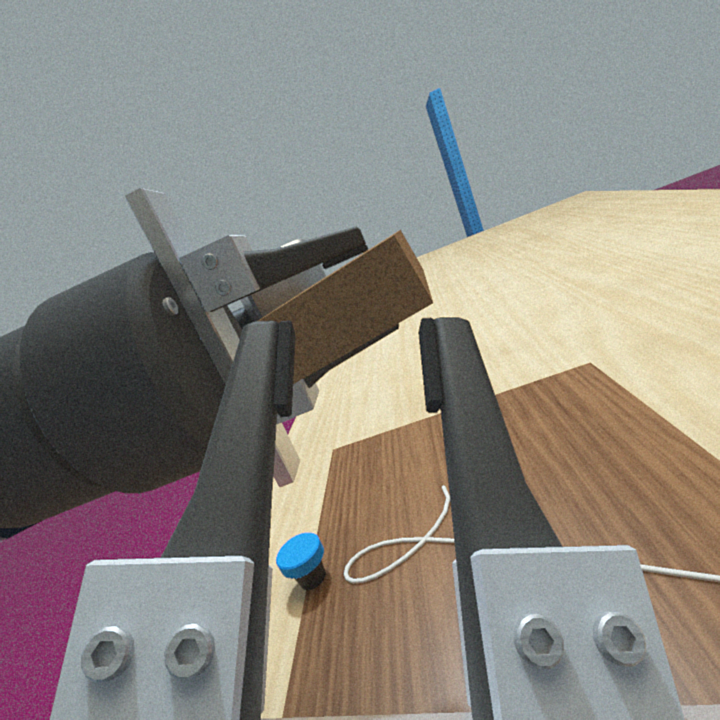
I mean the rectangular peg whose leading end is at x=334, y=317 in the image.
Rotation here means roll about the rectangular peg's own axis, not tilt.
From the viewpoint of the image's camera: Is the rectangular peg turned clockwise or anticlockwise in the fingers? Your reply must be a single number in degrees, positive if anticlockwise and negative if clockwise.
9
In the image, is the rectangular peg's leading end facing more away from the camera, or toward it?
toward
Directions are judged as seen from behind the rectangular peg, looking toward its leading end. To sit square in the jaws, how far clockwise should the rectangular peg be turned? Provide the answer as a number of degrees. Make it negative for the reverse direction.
-9
